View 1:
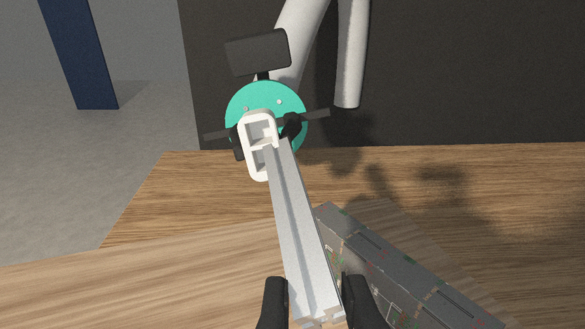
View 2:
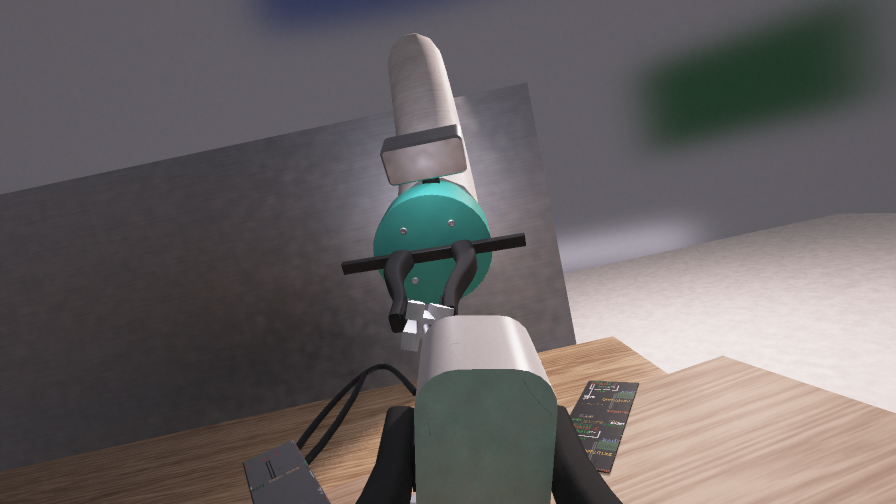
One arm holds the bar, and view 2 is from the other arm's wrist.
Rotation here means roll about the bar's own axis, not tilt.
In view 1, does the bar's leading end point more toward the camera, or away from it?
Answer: Away
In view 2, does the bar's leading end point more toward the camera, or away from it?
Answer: Toward
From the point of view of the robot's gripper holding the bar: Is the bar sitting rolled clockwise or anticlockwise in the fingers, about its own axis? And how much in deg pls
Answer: Anticlockwise, 18°
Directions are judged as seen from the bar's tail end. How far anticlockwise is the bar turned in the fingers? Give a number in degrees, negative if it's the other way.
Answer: 18
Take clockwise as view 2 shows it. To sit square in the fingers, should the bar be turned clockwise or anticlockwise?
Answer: Anticlockwise
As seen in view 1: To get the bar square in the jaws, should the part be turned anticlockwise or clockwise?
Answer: Clockwise
